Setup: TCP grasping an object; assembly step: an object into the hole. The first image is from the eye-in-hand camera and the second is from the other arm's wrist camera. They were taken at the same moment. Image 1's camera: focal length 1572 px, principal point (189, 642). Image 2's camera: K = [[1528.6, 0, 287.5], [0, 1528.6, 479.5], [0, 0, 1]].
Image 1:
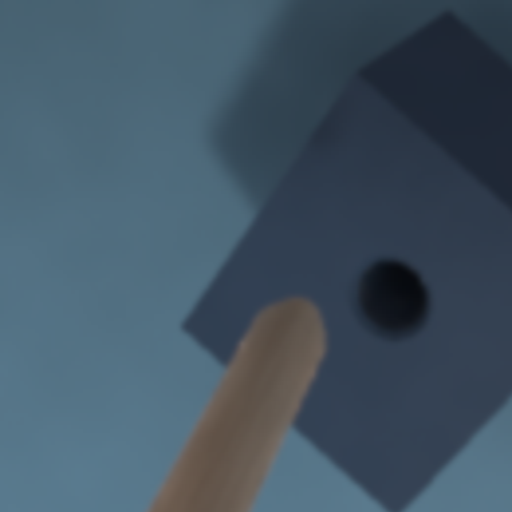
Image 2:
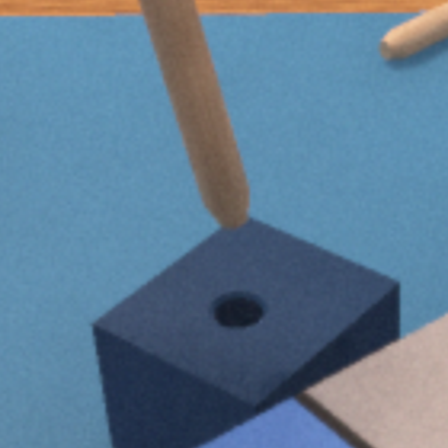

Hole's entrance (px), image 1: (389, 298)
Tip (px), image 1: (298, 318)
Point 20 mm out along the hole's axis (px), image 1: (315, 371)
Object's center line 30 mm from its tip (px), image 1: (217, 476)
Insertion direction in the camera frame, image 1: [0.46, -0.52, 0.72]
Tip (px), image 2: (233, 220)
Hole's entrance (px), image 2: (238, 309)
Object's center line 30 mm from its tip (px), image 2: (177, 36)
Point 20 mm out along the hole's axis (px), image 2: (230, 205)
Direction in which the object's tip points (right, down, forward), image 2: [0.23, 0.73, 0.64]
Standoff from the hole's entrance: 21.4 mm
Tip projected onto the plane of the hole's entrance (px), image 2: (242, 332)
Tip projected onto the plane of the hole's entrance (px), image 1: (381, 244)
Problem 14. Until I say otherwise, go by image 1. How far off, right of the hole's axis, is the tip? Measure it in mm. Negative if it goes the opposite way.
-1.4
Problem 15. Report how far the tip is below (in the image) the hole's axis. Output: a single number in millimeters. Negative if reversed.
-5.8
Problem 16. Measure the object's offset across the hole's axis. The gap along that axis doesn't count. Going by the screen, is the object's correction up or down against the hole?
The correction is down on the screen.
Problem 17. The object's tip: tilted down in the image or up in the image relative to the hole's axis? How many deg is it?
Up, 2 deg
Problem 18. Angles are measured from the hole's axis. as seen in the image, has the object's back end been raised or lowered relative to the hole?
it's been lowered.
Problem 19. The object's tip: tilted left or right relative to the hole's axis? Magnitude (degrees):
Left, 12 deg
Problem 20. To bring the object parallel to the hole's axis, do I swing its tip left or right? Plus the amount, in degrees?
Right, 12 deg
